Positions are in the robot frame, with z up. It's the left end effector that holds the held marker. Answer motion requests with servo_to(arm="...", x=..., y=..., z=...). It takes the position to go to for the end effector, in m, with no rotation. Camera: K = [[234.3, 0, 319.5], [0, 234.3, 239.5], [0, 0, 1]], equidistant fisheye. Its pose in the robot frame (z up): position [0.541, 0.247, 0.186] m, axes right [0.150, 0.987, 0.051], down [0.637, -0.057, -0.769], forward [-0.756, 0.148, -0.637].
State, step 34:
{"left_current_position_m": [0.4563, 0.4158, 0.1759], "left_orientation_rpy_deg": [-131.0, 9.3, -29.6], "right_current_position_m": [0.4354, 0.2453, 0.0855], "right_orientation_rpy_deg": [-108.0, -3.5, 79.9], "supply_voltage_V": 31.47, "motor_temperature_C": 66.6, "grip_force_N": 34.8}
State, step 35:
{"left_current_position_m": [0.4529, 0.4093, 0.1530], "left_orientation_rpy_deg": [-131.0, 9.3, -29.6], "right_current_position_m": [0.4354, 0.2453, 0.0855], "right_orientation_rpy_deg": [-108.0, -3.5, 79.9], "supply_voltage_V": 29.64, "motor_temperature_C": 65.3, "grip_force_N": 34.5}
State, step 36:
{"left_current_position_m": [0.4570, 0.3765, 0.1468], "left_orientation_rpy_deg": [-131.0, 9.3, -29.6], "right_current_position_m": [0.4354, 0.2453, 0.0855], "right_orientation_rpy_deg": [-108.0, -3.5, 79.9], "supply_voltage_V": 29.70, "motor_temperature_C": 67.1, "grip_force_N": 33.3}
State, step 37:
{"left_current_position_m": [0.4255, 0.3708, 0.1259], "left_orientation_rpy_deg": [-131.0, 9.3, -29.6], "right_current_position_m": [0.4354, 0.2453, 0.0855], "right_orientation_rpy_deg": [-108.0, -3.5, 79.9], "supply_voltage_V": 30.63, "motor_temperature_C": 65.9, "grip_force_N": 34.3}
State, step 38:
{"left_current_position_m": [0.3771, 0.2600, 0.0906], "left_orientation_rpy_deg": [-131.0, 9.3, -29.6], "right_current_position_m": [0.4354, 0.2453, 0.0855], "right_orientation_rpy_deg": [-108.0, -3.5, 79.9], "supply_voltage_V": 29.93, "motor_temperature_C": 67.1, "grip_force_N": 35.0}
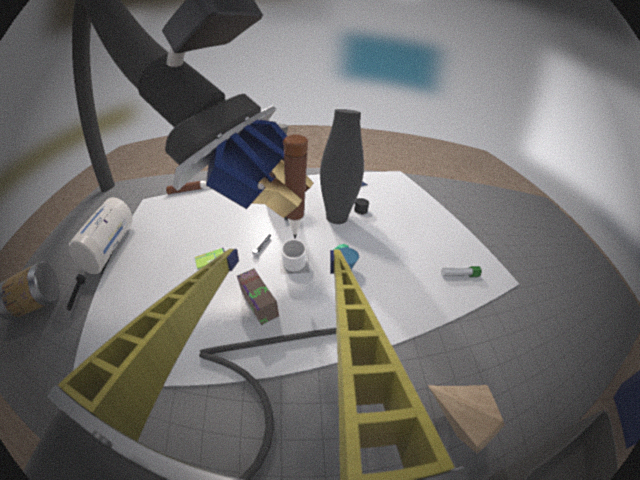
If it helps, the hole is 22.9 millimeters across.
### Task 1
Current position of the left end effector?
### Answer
[0.3771, 0.2600, 0.0906]
